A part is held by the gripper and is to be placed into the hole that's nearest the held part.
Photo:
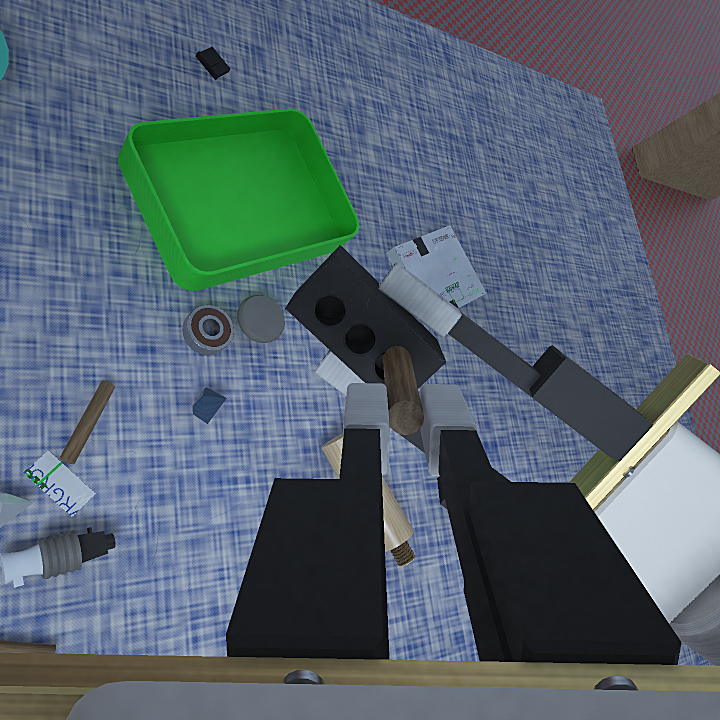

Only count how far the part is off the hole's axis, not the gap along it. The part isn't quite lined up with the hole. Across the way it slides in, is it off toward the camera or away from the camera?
toward
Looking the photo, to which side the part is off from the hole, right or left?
Right
